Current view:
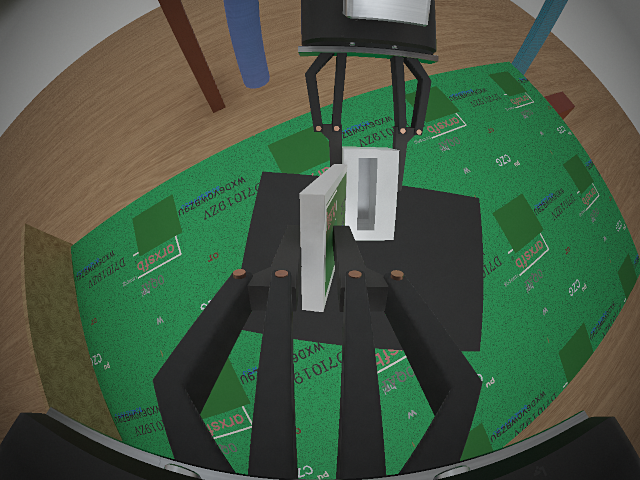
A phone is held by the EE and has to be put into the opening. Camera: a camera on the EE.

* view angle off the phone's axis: 14°
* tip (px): [339, 198]
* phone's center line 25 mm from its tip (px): [336, 205]
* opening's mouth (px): [367, 195]
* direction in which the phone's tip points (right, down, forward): [0.17, -0.37, 0.91]
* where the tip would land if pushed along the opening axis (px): [339, 198]
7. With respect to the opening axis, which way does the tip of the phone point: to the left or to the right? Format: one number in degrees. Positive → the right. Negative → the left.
10
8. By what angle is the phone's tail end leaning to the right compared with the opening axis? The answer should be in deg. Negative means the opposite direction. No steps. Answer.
-10
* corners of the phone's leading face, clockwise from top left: [334, 163], [347, 164], [344, 231], [332, 230]
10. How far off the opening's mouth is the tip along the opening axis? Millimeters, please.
Can't tell exactly from this far: about 0 to 22 mm. A closer look would help.
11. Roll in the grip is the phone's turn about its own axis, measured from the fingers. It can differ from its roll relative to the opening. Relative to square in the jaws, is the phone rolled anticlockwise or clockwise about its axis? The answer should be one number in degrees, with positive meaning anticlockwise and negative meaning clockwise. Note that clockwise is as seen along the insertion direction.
0
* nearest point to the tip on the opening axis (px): [367, 195]
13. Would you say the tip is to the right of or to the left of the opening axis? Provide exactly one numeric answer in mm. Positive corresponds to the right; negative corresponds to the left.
-23.3
